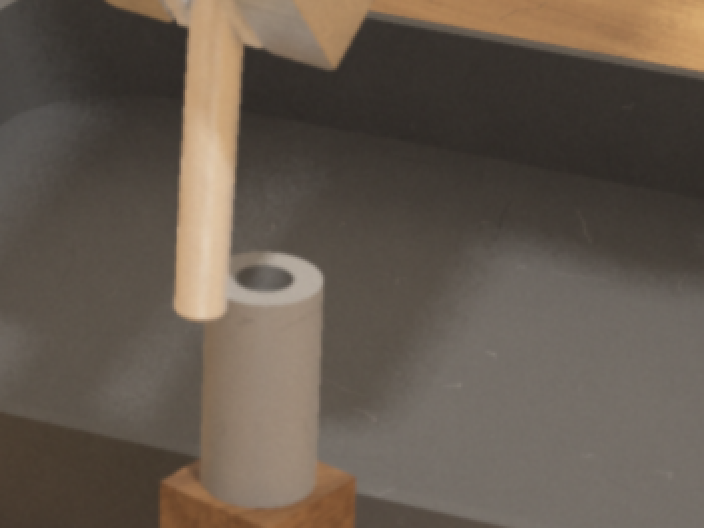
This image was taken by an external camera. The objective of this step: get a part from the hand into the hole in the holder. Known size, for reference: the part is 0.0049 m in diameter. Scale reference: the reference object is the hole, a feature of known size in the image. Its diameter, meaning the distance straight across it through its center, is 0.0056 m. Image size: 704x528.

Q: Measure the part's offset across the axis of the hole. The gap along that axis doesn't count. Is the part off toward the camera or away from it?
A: toward

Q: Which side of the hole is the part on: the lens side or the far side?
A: the lens side

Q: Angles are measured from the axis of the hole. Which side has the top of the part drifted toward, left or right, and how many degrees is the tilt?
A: Right, 1.9°

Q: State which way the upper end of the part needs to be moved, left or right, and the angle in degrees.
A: Left, 1.9 degrees

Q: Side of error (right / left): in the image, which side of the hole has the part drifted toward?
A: Left

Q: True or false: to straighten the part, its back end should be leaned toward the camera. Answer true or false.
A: true

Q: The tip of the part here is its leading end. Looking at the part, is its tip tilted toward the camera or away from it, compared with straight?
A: toward

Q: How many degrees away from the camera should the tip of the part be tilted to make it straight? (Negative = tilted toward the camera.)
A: 2.9°
